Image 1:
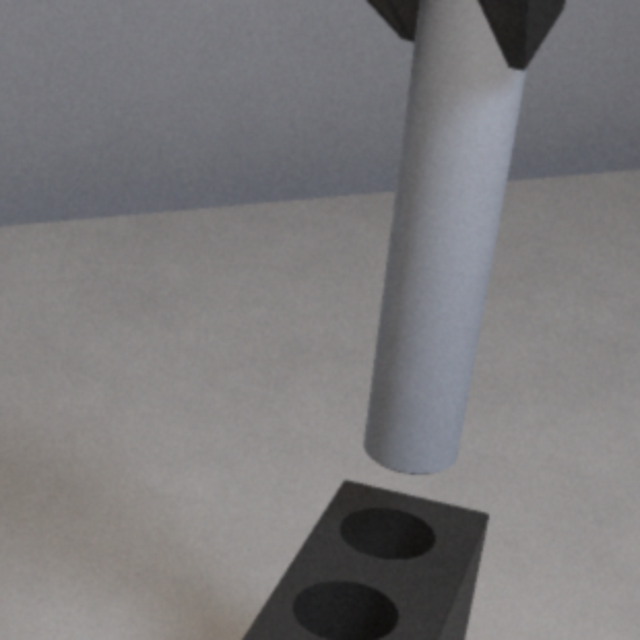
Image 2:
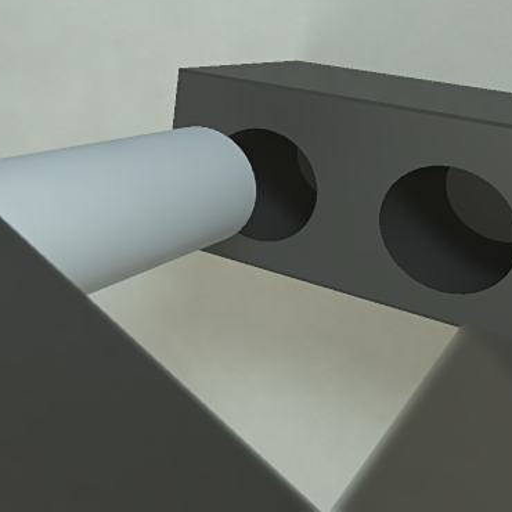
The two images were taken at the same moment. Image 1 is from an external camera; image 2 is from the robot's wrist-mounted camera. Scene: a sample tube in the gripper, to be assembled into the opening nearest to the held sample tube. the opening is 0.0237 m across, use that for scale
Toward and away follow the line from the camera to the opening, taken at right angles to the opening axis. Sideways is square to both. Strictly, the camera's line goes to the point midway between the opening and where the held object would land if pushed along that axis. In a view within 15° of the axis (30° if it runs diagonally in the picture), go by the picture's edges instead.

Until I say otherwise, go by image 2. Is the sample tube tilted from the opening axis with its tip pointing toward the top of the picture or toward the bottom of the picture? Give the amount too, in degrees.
0°
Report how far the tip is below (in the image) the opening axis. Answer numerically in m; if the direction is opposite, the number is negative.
-0.004
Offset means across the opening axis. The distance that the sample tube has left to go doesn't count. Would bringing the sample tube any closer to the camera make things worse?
No
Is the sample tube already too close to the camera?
No
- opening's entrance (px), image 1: [387, 533]
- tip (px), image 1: [410, 453]
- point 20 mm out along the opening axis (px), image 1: [397, 461]
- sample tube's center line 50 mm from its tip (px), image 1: [441, 247]
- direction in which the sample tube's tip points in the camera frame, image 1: [-0.10, 0.81, 0.58]
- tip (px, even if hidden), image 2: [201, 183]
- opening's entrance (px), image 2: [260, 184]
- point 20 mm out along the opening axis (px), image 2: [221, 197]
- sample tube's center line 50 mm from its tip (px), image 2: [67, 221]
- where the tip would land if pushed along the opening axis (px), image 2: [242, 171]
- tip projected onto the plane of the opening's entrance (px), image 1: [399, 527]
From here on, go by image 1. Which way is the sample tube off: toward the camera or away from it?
Away from the camera, 4 mm.
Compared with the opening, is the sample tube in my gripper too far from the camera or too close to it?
It's too far from the camera.
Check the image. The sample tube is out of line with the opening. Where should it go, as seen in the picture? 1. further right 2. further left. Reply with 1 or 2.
2
